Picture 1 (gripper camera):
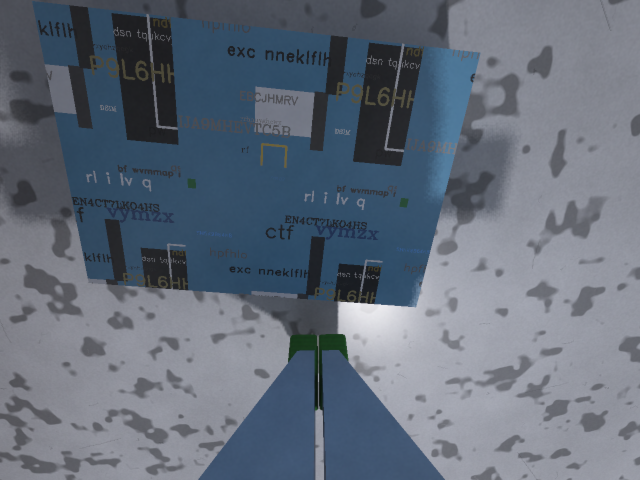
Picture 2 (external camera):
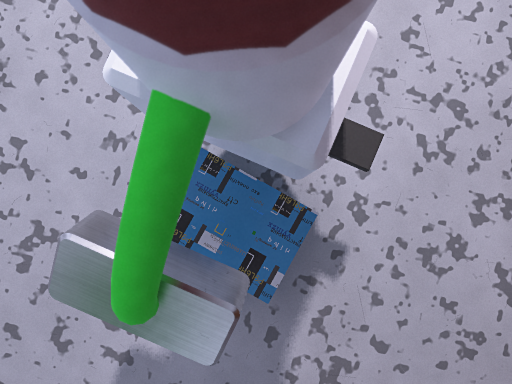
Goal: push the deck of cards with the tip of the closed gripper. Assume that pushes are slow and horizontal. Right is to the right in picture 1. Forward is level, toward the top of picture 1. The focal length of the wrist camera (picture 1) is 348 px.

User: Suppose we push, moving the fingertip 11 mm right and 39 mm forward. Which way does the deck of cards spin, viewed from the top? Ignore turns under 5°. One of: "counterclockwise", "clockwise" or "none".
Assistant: counterclockwise

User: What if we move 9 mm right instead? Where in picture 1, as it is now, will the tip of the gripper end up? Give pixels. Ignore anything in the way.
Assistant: [345, 352]
